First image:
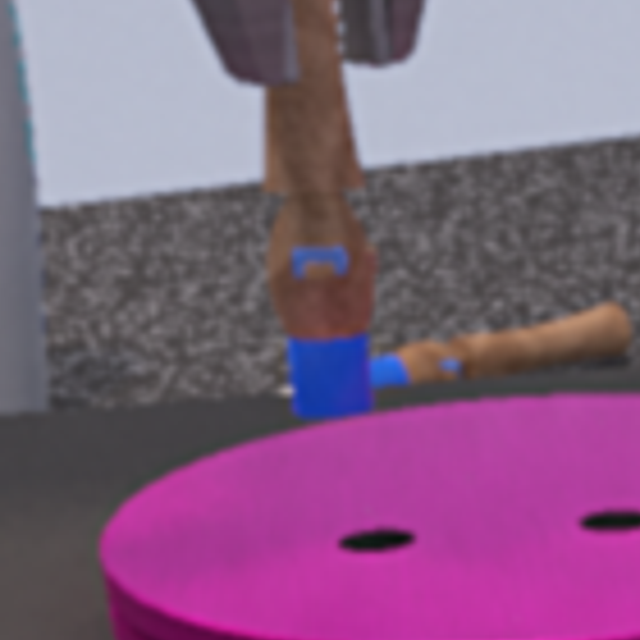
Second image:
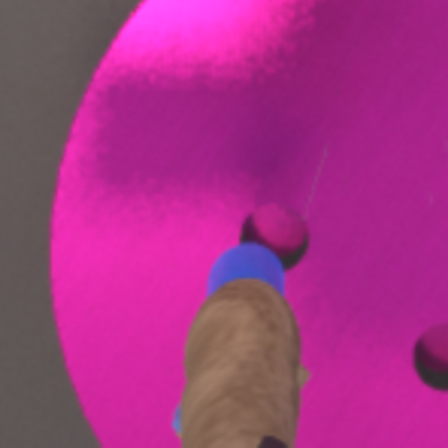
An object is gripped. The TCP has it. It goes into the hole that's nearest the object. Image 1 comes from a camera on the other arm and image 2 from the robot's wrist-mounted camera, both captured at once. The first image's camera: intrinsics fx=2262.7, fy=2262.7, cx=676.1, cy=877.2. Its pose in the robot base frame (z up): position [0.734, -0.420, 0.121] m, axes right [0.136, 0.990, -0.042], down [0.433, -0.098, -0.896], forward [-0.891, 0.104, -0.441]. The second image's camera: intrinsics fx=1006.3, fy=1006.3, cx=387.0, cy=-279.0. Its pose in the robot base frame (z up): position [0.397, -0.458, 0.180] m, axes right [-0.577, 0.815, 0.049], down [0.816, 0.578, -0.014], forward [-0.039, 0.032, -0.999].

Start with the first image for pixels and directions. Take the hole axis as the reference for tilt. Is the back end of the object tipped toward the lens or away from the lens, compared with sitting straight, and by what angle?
Away from the lens, 5°
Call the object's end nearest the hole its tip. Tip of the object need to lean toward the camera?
No
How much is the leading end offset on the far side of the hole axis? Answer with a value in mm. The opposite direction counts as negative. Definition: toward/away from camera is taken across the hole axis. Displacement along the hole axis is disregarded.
0.9
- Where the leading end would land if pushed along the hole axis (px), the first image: (347, 541)
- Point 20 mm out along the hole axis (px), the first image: (360, 381)
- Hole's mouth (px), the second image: (274, 238)
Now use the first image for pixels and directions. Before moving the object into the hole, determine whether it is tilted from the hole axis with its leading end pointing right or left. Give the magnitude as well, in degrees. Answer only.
Left, 1°
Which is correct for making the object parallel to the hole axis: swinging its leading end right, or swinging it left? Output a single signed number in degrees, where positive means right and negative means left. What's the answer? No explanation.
1
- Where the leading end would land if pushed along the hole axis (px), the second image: (256, 218)
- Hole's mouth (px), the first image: (377, 540)
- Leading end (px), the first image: (333, 411)
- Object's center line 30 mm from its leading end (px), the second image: (239, 430)
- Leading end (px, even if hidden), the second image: (246, 281)
